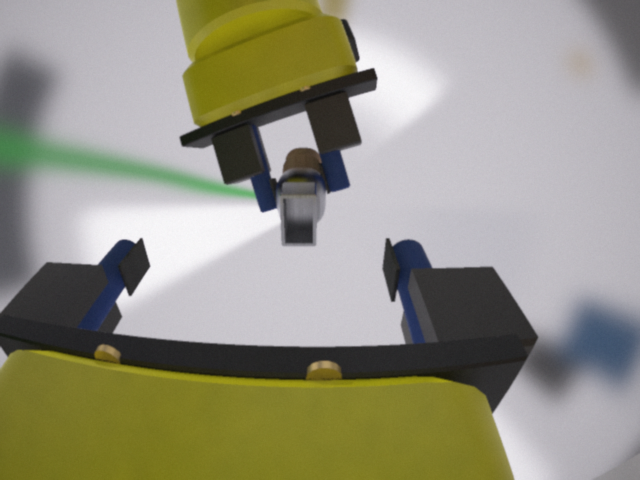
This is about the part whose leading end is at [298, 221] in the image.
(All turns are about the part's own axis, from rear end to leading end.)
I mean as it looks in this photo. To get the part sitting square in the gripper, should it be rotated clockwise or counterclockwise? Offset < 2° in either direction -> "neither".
Counterclockwise

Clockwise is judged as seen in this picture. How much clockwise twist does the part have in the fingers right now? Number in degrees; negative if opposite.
19
